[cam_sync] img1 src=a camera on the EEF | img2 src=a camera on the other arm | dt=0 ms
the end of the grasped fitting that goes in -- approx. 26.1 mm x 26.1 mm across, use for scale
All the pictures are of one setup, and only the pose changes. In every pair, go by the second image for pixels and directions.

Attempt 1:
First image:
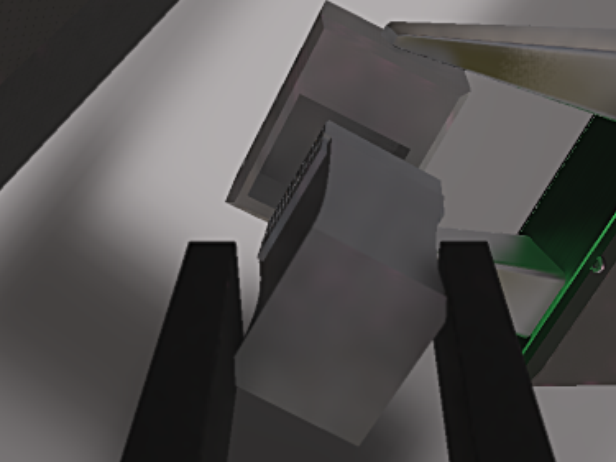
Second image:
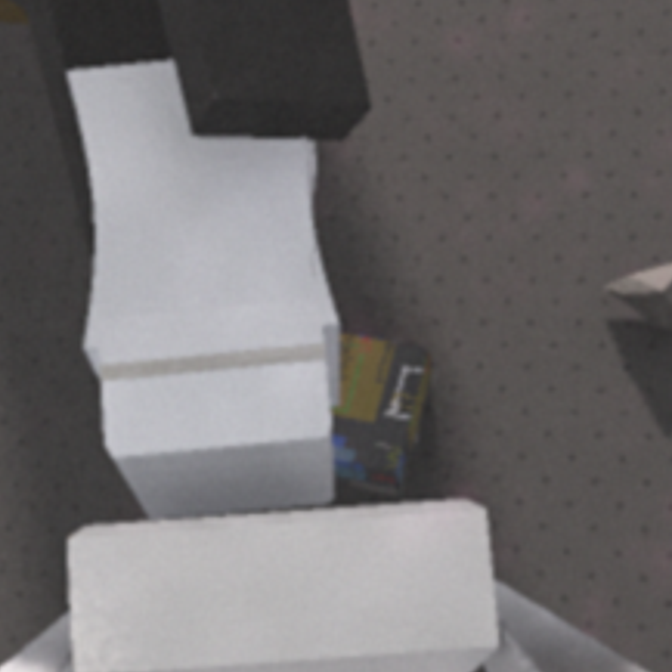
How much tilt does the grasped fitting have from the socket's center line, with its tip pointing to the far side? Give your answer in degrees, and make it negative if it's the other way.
-0.8

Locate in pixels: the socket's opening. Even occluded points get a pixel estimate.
(234, 553)

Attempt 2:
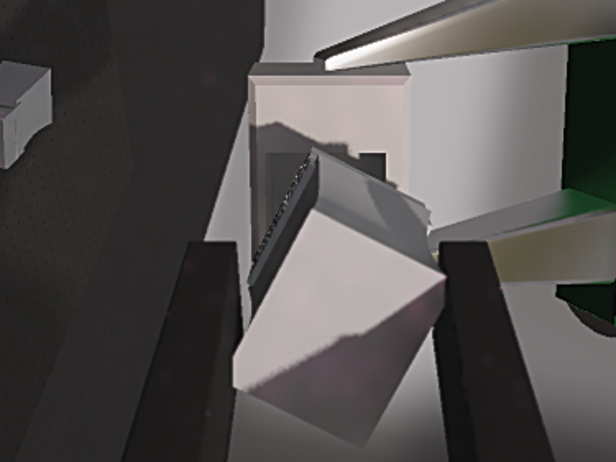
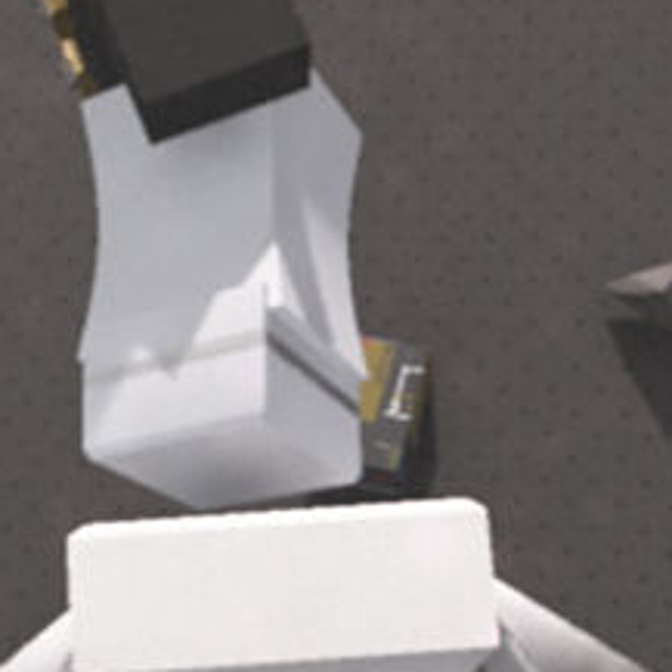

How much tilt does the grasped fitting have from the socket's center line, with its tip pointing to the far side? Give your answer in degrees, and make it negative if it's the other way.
-0.1

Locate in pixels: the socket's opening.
(234, 553)
